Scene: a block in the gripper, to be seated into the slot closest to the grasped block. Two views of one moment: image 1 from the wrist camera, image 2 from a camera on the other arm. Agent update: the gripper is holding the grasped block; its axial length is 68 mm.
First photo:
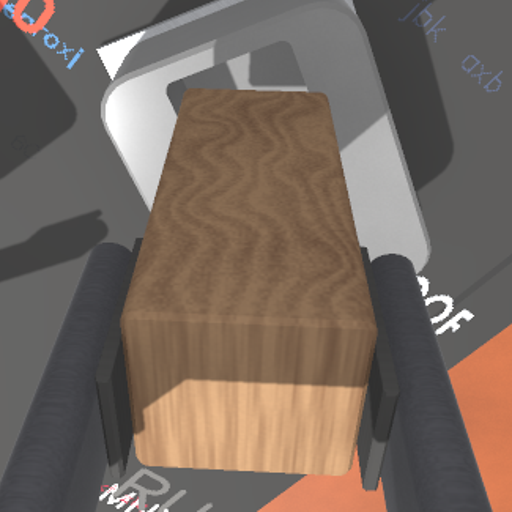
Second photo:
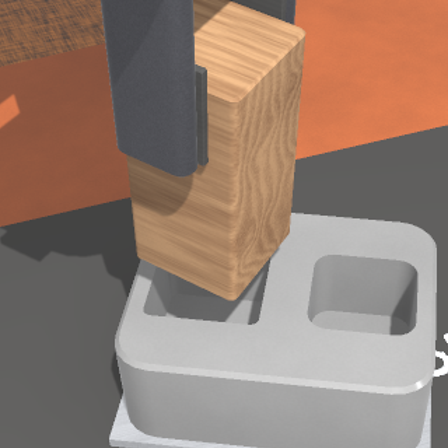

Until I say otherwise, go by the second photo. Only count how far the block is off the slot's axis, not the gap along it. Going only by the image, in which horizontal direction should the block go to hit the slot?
Leftward

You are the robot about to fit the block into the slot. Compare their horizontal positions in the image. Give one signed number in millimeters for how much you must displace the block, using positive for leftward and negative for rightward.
+2.1 mm

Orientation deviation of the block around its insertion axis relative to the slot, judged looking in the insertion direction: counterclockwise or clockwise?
clockwise

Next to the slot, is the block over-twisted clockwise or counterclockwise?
clockwise

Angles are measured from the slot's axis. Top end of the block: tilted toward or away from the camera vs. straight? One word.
toward

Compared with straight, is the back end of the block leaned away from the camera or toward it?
Toward the camera

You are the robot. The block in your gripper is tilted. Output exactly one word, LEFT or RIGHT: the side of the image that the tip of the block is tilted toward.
LEFT

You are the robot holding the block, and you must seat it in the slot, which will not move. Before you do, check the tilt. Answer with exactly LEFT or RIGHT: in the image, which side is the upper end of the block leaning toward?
RIGHT
